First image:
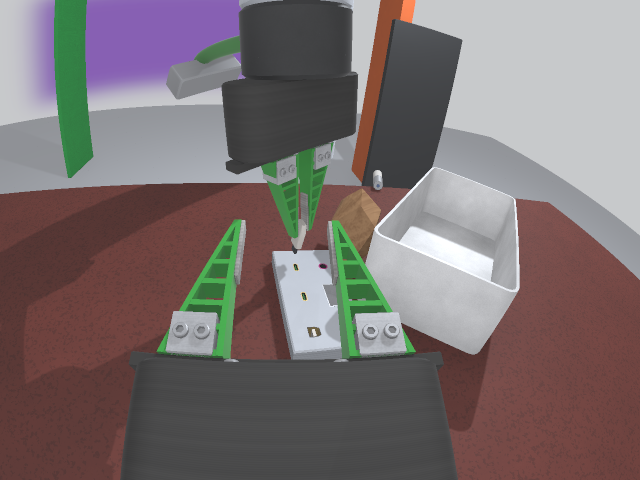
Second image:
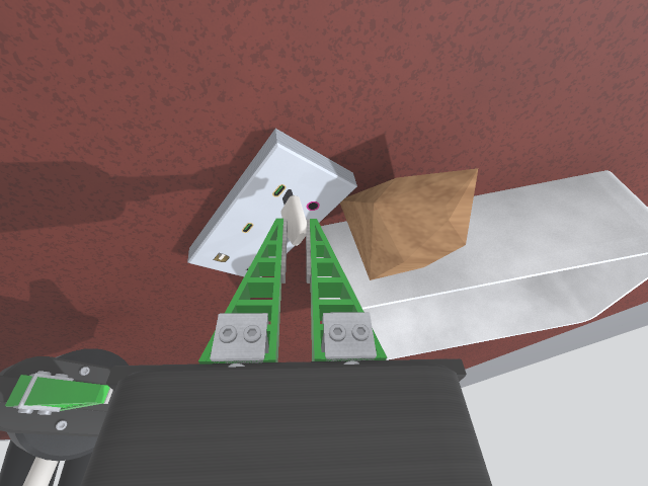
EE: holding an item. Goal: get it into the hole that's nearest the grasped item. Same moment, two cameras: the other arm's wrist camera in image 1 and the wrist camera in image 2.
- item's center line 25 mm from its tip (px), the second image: [297, 233]
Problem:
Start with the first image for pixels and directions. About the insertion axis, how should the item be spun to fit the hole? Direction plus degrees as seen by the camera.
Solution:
CW 10°
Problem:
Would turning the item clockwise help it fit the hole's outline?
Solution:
Yes.
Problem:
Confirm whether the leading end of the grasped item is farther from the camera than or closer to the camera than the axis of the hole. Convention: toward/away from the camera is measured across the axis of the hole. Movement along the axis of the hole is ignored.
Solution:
farther
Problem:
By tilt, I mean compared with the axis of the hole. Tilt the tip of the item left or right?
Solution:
Right
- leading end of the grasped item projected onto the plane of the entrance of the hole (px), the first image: [292, 261]
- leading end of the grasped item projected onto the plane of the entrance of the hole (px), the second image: [285, 180]
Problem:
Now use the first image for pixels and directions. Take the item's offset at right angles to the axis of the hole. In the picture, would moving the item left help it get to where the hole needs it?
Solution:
No
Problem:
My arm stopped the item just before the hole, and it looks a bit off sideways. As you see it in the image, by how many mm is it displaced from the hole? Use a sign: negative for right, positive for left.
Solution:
+3.2 mm
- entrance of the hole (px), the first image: [295, 267]
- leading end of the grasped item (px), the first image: [293, 251]
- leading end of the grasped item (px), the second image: [286, 194]
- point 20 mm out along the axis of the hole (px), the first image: [298, 247]
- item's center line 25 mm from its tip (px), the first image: [301, 226]
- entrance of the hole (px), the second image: [279, 190]
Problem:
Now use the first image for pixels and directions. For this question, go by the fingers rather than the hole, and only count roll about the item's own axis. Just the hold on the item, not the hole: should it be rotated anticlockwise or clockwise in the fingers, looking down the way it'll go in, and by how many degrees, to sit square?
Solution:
Anticlockwise, 26°
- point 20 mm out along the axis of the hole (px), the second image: [281, 217]
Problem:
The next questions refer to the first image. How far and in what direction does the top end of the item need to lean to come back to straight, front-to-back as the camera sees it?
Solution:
2° toward the camera
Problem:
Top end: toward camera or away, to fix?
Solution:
toward
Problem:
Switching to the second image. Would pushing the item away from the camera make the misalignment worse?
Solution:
No
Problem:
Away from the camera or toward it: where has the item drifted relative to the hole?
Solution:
Toward it
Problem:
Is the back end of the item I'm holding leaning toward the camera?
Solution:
No.
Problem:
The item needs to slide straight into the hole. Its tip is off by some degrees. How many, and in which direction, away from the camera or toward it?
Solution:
5 degrees, toward the camera.
